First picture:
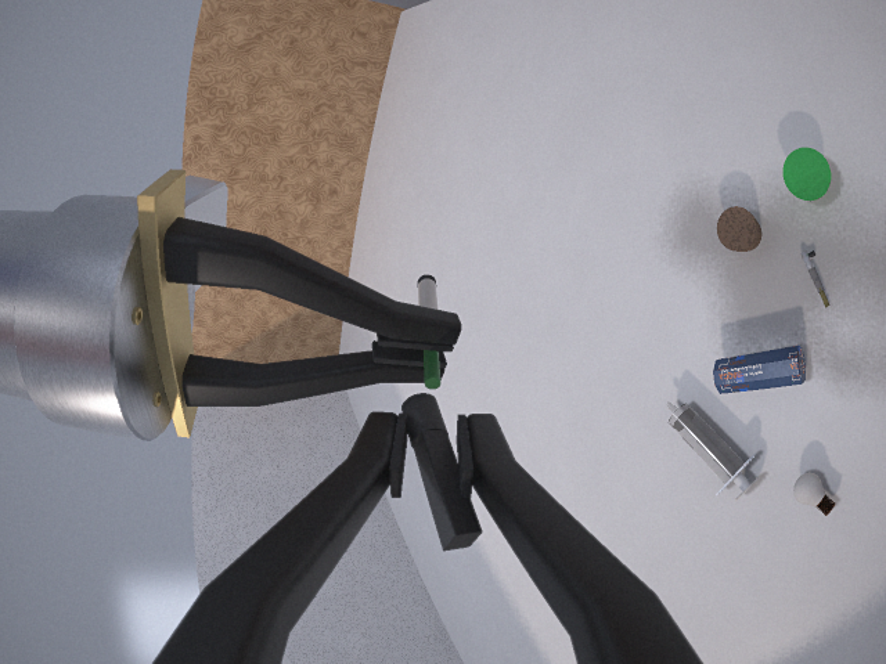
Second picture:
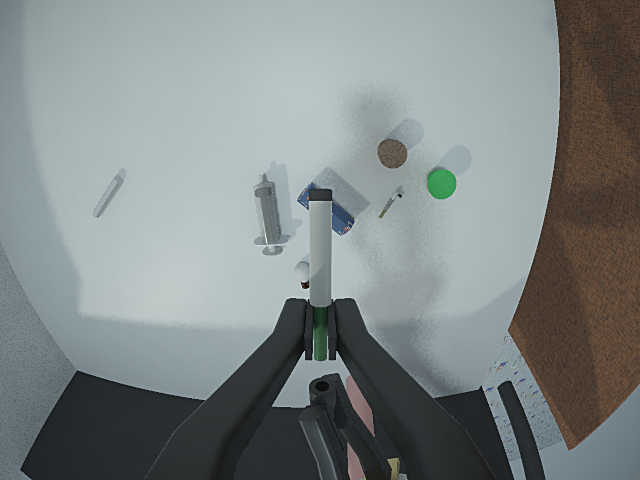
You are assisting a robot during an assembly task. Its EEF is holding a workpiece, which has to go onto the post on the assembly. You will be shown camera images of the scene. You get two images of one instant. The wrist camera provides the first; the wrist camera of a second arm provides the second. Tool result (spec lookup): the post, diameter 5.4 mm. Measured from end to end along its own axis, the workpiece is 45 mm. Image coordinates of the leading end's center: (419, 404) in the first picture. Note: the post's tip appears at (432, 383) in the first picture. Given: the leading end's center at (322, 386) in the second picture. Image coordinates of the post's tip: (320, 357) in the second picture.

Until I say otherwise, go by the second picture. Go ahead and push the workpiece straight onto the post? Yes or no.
No. Swing the workpiece's back end 12 degrees nearer to the camera, pivoting on its leading end. Shift the workpiece 0.07 cm to the left and 0.50 cm further from the camera. Then slide it straight on.
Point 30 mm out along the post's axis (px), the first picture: (437, 460)
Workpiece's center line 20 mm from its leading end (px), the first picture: (435, 459)
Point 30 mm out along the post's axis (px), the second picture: (320, 411)
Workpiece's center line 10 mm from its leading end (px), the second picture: (322, 400)
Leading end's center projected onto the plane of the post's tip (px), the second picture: (322, 364)
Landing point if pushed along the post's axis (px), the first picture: (418, 379)
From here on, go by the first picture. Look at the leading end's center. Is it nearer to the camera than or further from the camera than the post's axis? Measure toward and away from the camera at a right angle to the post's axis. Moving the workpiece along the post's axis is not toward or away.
Nearer
